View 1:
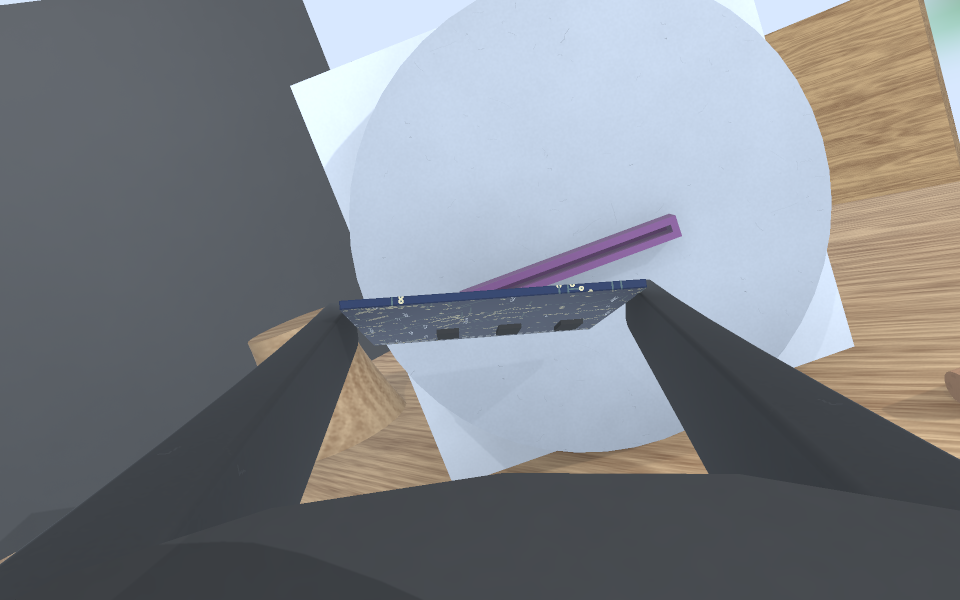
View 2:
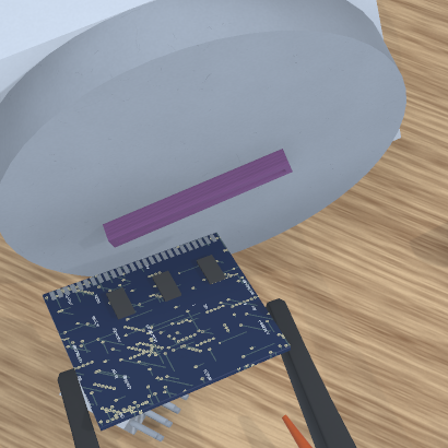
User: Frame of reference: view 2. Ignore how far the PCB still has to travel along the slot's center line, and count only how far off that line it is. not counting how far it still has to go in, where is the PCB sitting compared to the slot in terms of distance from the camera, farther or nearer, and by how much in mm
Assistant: farther, 11.7 mm
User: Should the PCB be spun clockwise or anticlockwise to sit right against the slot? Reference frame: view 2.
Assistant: anticlockwise
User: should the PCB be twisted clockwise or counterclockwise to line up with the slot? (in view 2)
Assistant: counterclockwise
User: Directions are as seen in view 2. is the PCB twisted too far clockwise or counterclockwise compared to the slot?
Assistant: clockwise
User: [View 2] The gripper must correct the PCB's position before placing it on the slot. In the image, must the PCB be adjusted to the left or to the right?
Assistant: To the right
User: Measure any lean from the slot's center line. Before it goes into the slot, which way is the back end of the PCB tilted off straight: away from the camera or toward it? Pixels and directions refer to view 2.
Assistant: The back end is tilted 20° toward the camera.
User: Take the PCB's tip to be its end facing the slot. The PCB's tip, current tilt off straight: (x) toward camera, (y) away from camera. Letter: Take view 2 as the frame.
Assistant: y
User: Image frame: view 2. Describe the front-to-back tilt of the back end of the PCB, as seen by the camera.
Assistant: Leaning toward the camera
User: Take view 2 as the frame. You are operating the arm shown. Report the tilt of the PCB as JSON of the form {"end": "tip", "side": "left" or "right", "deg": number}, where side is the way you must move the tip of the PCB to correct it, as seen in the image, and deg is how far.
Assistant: {"end": "tip", "side": "right", "deg": 7}
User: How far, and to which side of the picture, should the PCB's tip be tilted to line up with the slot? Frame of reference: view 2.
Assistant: 7° to the right
